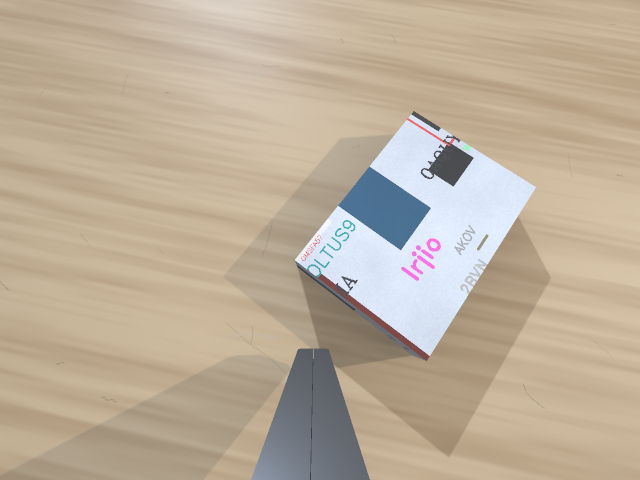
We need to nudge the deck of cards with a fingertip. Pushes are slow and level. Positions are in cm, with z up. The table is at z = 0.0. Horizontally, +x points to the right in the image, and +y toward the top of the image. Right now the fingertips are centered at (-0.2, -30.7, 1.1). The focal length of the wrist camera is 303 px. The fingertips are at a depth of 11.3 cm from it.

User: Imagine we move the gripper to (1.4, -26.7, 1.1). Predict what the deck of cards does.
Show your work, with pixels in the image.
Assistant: The push goes from (313, 355) to (352, 250).
In the image, it goes mostly up.
The center of mass is at (413, 228).
The push's line passes left of the center of mass.
Pushing up, left of the center of mass, turns it clockwise.
Answer: It slides, and turns clockwise by about 10° (seen from above).
